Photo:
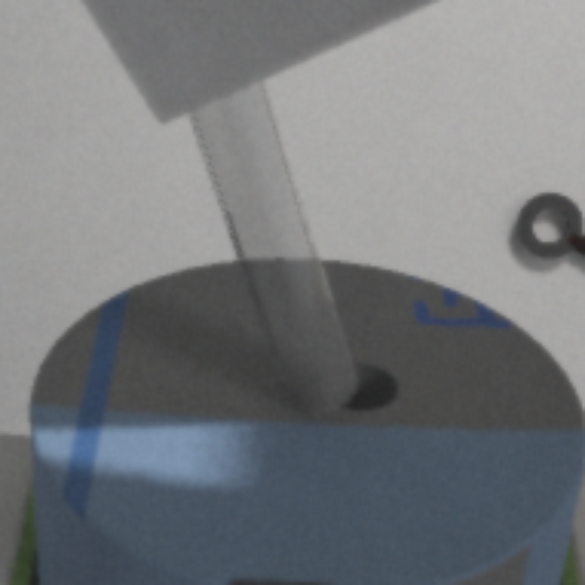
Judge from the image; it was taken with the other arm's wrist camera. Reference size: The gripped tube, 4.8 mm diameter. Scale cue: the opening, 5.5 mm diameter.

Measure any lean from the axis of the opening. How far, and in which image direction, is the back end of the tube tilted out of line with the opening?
15° to the left

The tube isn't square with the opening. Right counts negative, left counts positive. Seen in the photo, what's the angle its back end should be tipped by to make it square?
-15°

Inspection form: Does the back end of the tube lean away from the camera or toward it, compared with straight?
The back end leans 13° toward the camera.

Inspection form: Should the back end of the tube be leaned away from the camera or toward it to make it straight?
The back end should be leaned 13° away from the camera.

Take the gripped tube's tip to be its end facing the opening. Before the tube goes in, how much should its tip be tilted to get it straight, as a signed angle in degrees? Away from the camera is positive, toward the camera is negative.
-13°

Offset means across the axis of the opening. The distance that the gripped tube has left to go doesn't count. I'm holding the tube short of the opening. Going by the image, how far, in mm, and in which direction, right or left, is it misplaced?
2.5 mm, left

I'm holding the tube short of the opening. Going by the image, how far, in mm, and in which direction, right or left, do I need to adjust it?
2.5 mm, right

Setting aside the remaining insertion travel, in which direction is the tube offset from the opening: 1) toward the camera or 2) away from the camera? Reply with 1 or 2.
1

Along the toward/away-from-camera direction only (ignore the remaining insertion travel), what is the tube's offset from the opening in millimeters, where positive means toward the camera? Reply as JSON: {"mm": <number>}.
{"mm": 1.7}

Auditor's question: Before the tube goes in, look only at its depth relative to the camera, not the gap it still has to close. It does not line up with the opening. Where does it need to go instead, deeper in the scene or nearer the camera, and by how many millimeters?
Deeper in the scene, 1.7 mm
